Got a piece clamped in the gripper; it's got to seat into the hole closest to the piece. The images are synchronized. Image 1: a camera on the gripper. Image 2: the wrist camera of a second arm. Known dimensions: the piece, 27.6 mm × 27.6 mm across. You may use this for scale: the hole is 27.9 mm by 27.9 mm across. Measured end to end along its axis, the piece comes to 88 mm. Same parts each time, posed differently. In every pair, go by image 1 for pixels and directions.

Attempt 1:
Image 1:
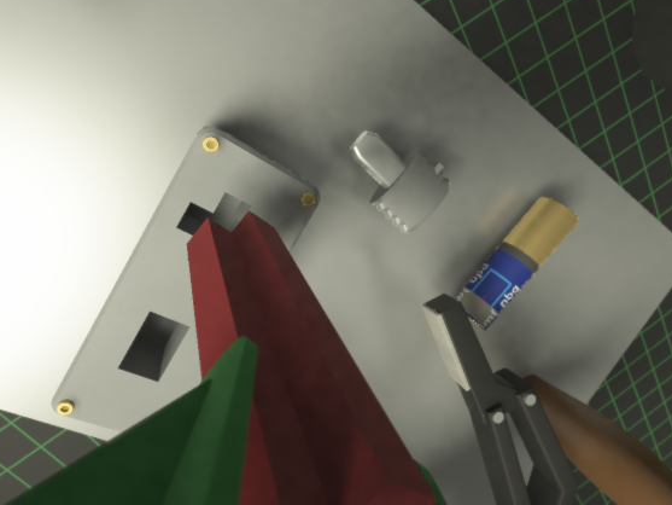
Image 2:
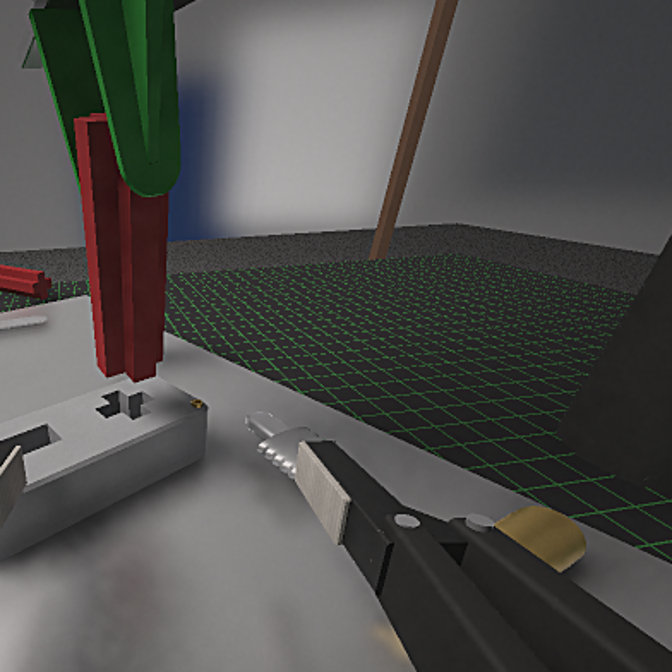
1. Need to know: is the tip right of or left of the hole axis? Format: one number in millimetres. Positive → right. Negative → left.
4.0
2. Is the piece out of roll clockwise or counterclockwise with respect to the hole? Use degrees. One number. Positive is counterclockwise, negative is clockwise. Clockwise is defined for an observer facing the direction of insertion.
-8
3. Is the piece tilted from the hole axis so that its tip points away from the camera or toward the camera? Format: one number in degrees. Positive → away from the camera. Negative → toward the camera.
-8
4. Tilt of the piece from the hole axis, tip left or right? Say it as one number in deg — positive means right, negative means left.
-4
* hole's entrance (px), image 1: (219, 232)

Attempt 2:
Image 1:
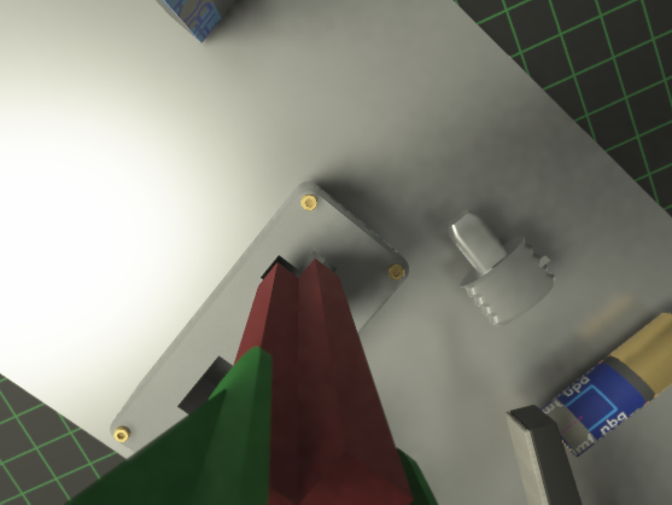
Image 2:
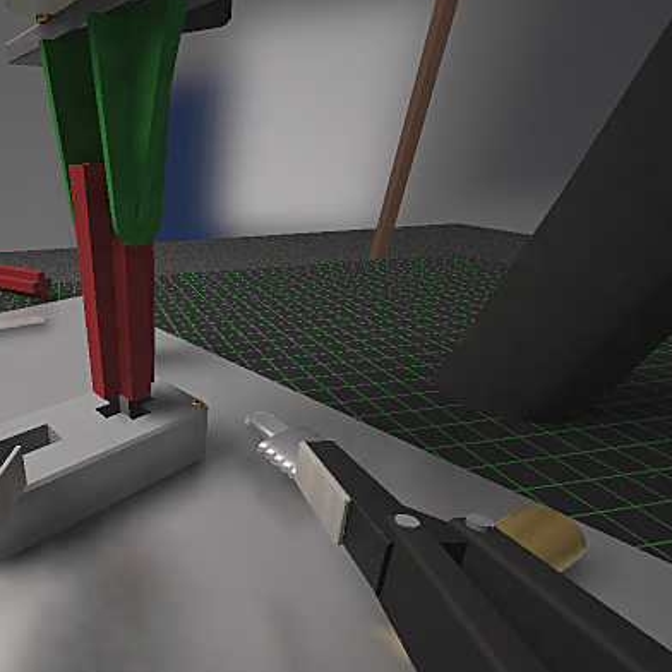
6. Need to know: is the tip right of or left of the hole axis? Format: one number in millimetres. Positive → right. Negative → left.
0.0
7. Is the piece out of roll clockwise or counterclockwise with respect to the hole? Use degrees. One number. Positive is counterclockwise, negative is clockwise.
0
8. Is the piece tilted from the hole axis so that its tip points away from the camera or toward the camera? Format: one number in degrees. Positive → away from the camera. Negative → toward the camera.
0
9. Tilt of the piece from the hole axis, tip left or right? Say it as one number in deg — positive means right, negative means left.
0
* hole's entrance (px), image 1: (300, 290)

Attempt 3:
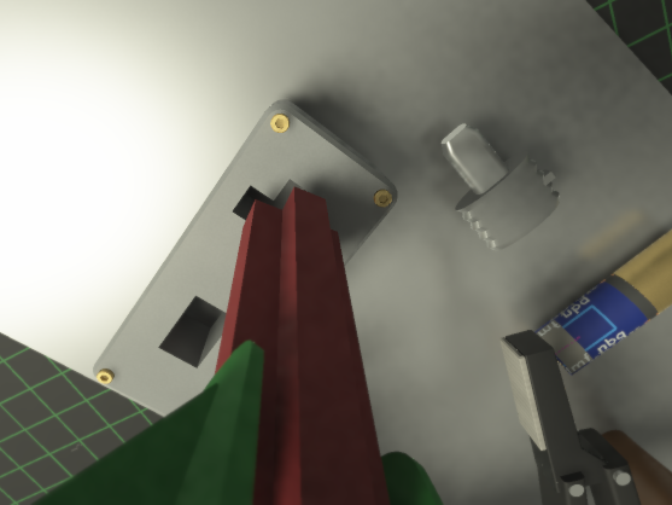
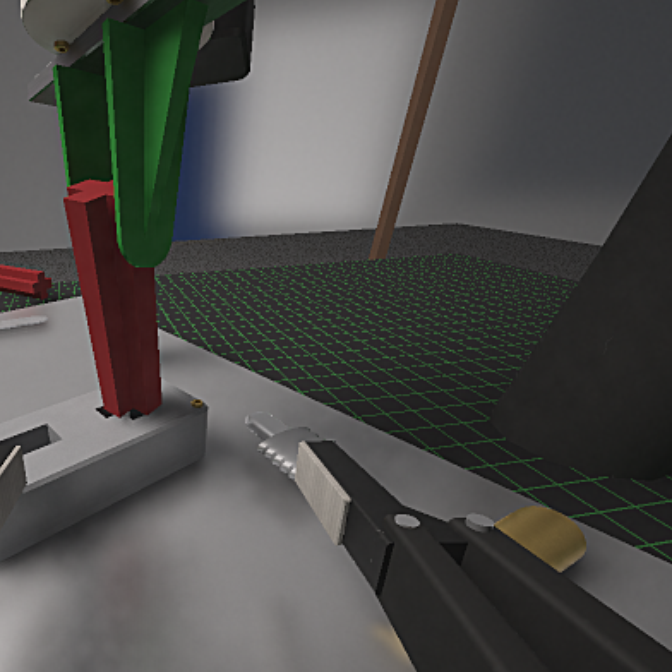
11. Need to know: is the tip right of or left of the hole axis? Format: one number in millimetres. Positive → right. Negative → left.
4.2
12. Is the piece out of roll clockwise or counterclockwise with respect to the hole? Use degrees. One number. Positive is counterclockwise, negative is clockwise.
11
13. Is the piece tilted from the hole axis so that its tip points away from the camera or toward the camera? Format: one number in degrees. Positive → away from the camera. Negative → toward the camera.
-11
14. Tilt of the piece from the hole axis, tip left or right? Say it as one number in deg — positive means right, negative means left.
-1
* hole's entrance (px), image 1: (277, 222)

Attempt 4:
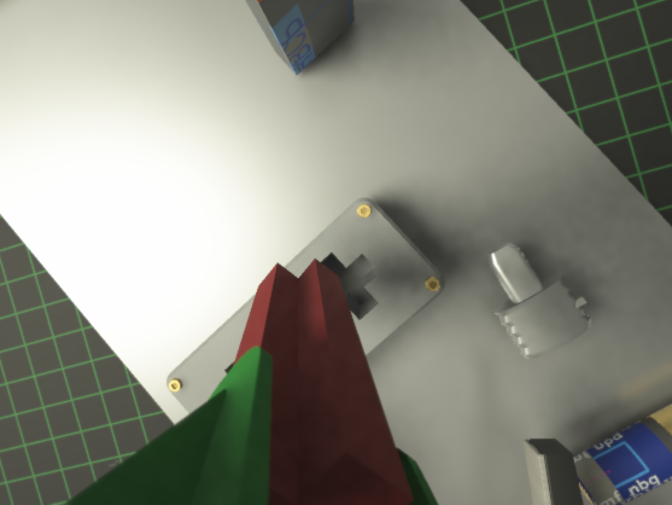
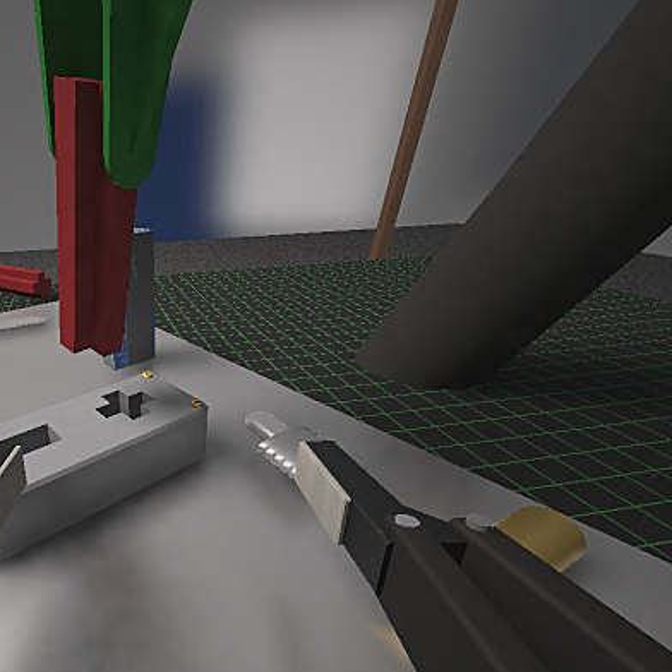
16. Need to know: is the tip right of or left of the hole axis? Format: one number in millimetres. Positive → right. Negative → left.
-13.3
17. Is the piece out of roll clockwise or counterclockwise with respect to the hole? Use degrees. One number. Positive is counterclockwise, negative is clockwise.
8
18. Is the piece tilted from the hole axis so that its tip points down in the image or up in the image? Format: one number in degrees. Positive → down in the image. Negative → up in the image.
-7
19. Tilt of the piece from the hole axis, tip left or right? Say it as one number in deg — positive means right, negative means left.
-9
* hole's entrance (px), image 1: (345, 286)

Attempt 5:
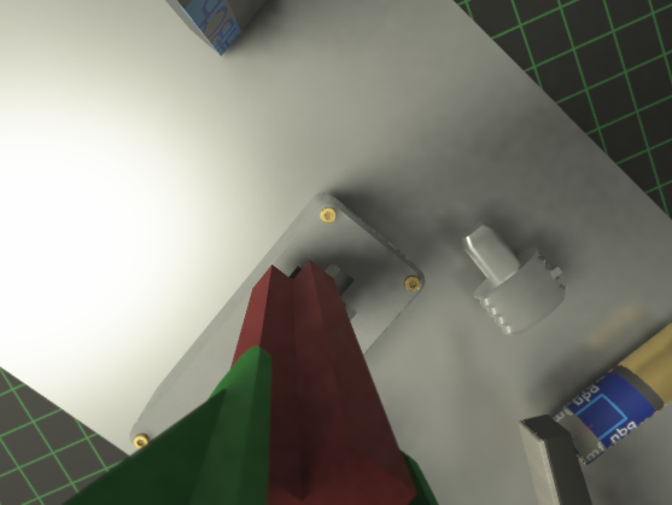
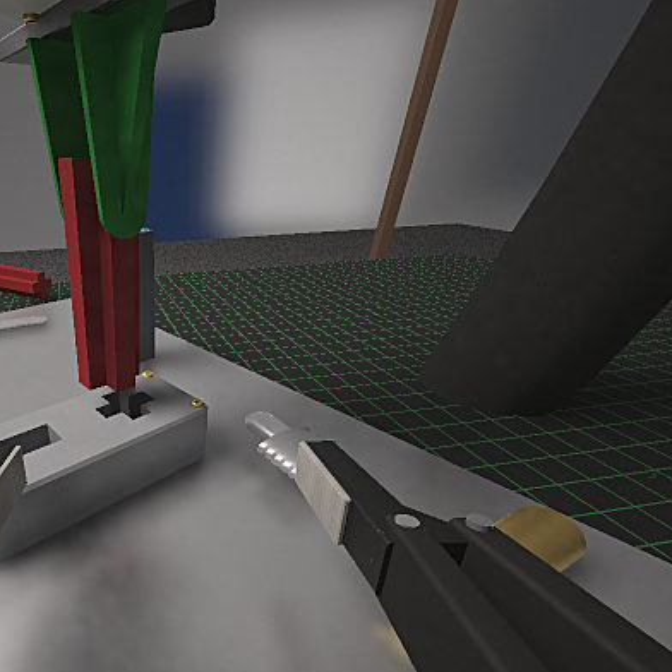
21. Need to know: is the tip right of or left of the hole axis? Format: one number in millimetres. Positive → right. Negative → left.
-8.0
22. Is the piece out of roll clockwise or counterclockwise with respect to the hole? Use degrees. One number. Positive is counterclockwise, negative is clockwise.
0
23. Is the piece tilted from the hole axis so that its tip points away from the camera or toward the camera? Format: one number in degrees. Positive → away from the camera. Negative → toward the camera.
1
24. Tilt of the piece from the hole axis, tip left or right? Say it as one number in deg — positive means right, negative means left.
-2
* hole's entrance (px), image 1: (318, 300)

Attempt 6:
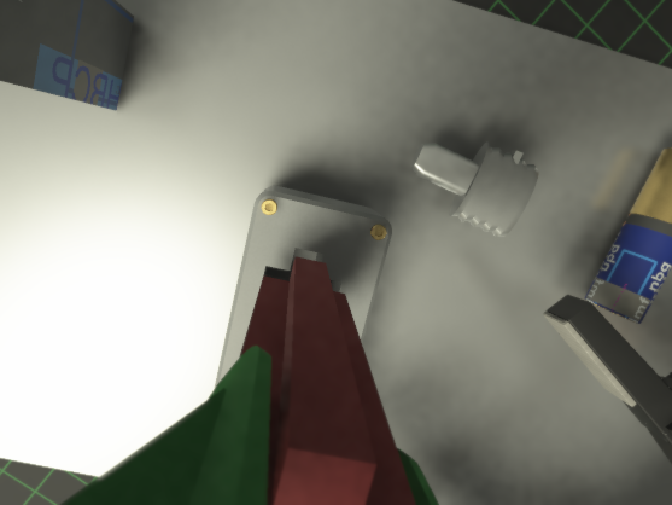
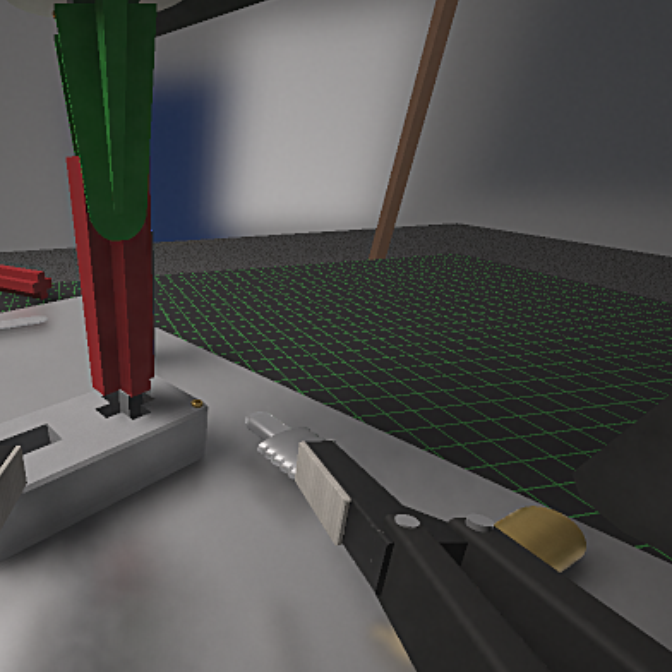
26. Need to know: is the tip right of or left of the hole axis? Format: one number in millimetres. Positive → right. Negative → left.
0.0
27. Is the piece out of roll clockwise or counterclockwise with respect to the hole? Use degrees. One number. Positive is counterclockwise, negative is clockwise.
0
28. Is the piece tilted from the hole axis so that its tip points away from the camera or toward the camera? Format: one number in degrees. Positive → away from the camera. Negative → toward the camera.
0
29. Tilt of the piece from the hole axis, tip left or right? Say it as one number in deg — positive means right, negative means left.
0
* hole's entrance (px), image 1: (300, 288)
